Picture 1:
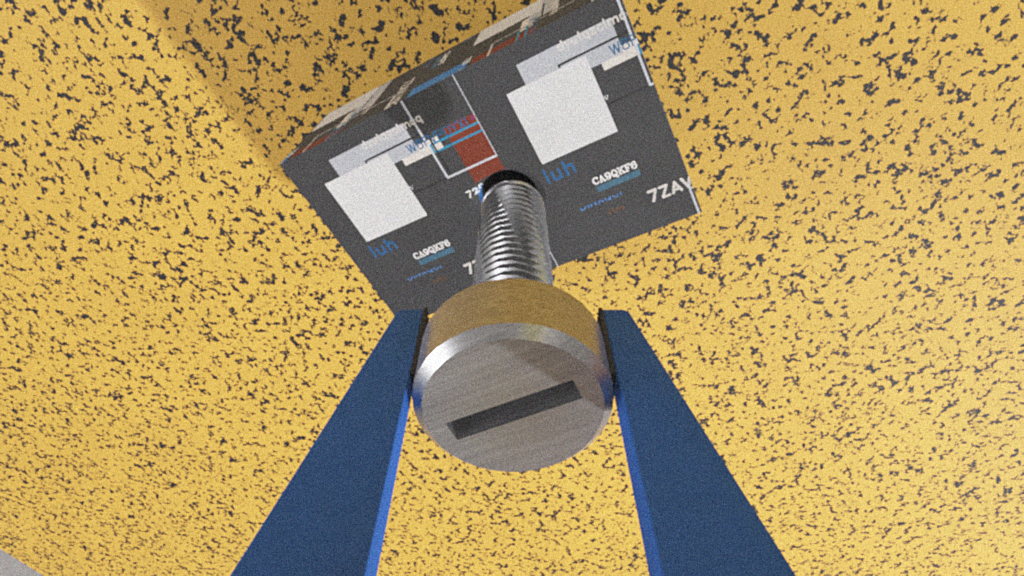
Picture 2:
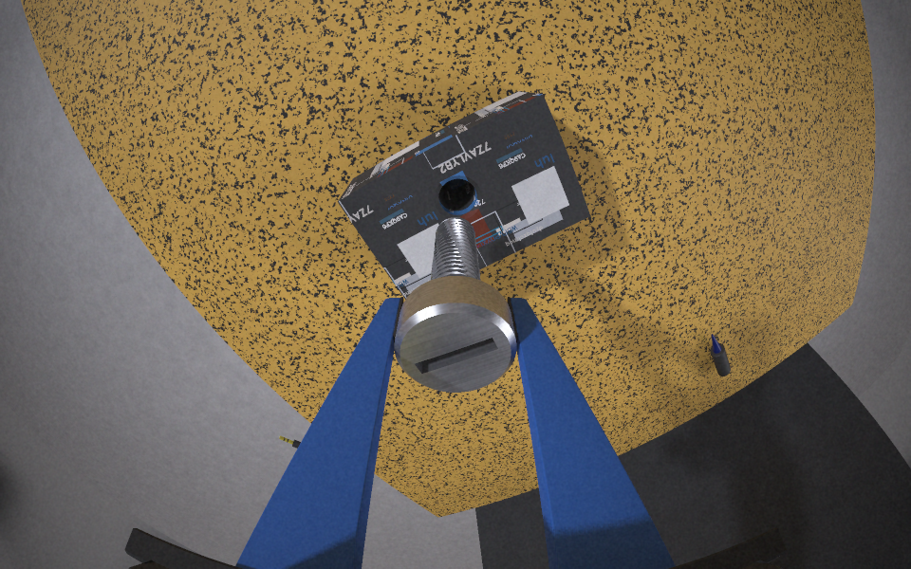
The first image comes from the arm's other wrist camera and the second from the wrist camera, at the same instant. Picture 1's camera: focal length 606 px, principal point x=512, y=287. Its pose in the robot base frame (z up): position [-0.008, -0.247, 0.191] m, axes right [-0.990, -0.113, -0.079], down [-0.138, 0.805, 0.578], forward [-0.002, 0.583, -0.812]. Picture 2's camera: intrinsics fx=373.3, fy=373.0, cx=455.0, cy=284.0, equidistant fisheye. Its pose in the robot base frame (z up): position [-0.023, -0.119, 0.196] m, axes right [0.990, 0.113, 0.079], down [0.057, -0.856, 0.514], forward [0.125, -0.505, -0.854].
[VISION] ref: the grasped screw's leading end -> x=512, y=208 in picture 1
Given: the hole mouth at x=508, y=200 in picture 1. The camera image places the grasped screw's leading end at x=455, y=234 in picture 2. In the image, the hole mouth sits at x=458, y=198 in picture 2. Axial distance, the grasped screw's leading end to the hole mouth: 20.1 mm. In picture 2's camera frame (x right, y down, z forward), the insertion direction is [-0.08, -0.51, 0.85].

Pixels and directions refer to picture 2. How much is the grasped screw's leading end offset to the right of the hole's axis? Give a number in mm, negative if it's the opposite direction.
-4.5
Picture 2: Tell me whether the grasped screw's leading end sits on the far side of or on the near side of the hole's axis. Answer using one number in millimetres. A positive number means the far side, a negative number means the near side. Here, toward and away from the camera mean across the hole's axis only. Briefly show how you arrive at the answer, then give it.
Picture 2: leading end at x=455, y=234, hole at x=458, y=198
Picture 1: leading end at x=512, y=208, hole at x=508, y=200
Let g be the gap along the axis, d the offset away from picture 2's camera, and s the offset to the right in picture 2
s ≈ -4.5 mm
In picture 2 it looks 13.4 mm out along the axis: 0.32 g + 0.95 d + 0.04 s = 13.4
In picture 1 it looks 1.7 mm out along the axis: 0.47 g - 0.82 d + 0.33 s = 1.7
Solving: g = 20.0 mm, d = 7.6 mm
Answer: 7.6
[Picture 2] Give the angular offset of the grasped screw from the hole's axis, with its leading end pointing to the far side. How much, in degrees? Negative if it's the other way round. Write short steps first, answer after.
If it were straight, the grasped screw would be seen about 24° from end-on
It's seen about 26° from end-on
Its rear end leans 26 - 24 = 2° to the far side, so its leading end points to the near side
Answer: -2
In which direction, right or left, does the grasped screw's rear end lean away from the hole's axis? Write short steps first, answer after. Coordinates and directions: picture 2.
Leading end at x=455, y=234
50 mm back along its center line: x=455, y=311
If it were straight, that would be at x=469, y=305
The difference has a component of 15.1 px left
At about 3.56 px/mm, that's 15.1 / 3.56 = 4.2 mm
Its rear end leans asin(4.2 / 50) = 5° that way, so its leading end points right
Answer: Left
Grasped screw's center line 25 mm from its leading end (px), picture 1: x=512, y=261
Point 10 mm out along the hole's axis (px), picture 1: x=505, y=218
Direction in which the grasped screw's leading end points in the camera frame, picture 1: [0.00, -0.55, 0.84]
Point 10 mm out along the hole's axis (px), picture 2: x=460, y=205
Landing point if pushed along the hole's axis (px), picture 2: x=451, y=216
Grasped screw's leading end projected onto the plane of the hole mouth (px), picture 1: x=518, y=173
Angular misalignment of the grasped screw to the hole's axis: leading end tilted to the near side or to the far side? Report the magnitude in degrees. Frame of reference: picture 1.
3 degrees to the far side
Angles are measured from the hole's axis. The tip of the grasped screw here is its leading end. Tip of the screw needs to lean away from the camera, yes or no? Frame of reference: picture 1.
No
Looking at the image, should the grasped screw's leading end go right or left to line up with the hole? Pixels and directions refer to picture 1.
Left
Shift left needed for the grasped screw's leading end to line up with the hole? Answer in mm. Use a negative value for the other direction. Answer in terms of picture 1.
1.4
